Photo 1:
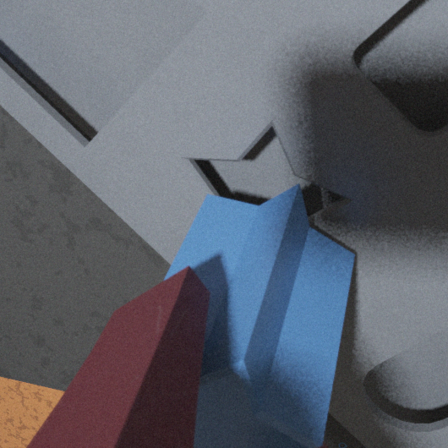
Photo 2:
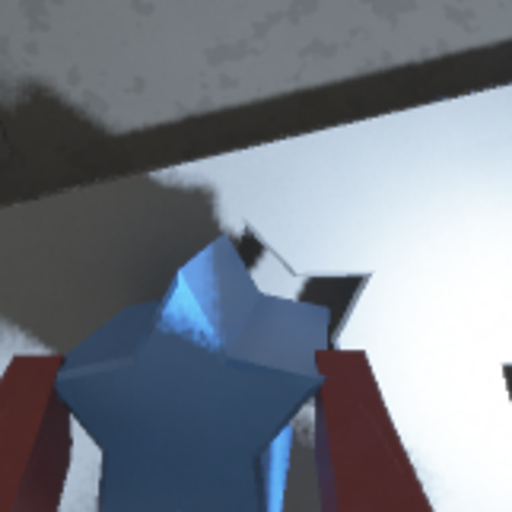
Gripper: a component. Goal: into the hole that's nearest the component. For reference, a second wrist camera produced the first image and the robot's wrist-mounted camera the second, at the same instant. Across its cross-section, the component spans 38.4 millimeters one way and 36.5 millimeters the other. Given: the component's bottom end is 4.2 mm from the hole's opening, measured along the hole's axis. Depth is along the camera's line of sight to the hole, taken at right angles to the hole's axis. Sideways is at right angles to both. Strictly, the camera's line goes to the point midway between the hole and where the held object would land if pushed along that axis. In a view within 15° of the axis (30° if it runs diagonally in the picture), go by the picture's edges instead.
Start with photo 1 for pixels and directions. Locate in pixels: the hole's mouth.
(260, 202)
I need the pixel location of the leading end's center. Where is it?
(273, 238)
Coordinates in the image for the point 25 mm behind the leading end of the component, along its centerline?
(248, 316)
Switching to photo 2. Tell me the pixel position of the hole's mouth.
(271, 335)
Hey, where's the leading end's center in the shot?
(227, 340)
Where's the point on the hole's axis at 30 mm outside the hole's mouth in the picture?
(279, 386)
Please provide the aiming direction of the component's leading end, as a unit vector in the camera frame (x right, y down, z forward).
[0.12, 0.10, 0.99]
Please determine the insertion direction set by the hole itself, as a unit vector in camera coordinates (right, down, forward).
[0.00, 0.06, 1.00]
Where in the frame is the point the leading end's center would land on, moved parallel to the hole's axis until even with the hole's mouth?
(227, 334)
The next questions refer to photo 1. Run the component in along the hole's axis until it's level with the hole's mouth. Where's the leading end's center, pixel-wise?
(278, 228)
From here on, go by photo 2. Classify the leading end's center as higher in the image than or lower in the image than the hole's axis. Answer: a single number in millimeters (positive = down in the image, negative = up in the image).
0
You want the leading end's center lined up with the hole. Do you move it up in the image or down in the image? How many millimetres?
0 mm
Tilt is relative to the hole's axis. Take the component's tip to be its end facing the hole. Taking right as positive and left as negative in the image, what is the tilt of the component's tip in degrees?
7°
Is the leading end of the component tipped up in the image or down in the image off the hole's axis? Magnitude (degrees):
2 degrees down
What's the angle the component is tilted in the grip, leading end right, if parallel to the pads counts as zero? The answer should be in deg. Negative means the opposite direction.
6
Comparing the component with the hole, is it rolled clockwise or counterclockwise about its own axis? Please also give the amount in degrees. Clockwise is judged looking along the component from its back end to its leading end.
13 degrees clockwise
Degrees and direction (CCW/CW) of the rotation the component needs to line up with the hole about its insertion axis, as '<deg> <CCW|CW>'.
13 CCW
